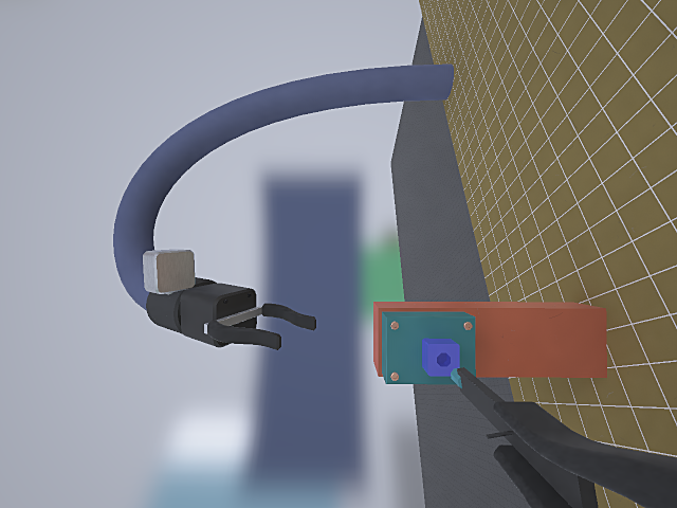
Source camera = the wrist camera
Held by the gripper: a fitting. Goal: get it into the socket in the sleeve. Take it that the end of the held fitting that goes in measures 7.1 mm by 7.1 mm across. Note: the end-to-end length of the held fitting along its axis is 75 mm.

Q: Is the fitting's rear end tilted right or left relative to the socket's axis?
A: right
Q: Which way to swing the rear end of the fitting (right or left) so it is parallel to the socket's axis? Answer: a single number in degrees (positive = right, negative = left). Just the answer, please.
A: -2
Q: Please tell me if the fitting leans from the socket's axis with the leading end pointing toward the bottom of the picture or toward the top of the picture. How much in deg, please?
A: 0°
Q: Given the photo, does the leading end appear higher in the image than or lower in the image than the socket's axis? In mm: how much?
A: higher, 1 mm
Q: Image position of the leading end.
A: (457, 374)
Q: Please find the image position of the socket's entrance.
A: (443, 360)
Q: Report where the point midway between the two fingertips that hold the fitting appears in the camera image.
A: (512, 427)
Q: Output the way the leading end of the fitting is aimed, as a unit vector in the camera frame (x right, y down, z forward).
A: [-0.02, 0.01, 1.00]
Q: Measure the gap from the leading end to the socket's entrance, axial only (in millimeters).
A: 23 mm
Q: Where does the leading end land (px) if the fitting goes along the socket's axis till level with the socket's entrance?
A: (441, 358)
